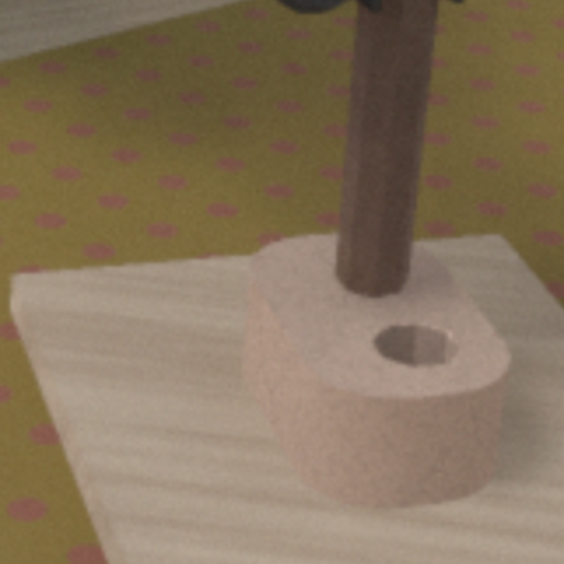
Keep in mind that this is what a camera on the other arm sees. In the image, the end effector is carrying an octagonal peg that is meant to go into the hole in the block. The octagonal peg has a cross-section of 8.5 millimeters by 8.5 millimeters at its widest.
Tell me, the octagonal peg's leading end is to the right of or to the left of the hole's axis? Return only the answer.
Left
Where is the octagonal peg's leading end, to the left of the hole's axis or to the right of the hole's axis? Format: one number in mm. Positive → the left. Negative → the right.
6
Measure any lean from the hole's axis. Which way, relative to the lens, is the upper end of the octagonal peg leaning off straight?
Toward the lens
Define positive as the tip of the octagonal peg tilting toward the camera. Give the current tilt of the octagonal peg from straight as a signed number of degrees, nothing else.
-7.4
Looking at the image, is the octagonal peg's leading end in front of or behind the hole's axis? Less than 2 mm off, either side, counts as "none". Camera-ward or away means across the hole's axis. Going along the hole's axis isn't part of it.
Behind
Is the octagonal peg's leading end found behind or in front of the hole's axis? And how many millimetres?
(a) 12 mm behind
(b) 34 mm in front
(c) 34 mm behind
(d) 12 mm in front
a
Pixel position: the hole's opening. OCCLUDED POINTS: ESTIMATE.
[415, 344]
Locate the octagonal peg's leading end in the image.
[371, 276]
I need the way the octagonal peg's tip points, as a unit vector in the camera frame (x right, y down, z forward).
[-0.06, 0.81, 0.58]
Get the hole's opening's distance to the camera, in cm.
25.4 cm
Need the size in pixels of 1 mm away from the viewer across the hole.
4.2
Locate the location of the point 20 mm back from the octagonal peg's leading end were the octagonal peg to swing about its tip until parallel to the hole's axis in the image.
[386, 128]
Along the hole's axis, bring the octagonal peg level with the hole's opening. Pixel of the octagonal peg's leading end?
[370, 291]
